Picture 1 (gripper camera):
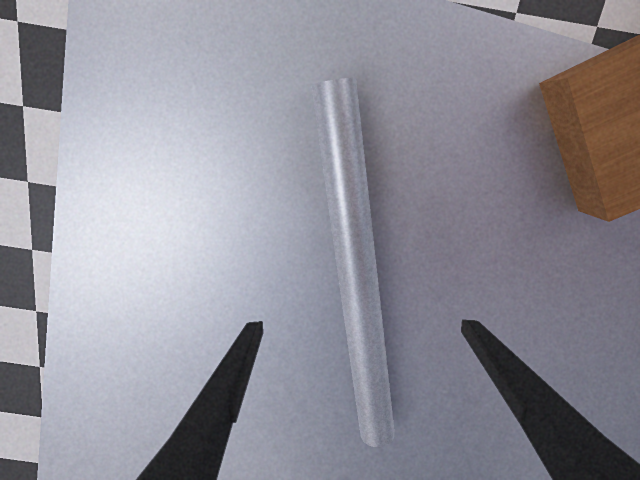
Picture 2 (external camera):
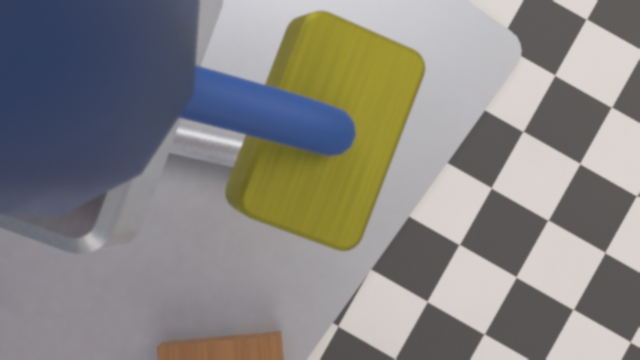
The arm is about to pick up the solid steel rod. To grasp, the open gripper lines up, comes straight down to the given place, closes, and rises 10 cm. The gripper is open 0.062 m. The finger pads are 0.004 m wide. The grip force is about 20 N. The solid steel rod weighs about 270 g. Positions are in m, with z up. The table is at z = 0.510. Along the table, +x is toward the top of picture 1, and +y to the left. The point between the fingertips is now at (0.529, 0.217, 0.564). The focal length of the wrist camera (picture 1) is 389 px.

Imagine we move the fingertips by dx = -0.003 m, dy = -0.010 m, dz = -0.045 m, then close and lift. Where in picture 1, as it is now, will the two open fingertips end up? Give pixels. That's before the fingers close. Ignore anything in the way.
(302, 281) and (448, 280)

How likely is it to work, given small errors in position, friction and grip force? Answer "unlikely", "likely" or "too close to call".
too close to call
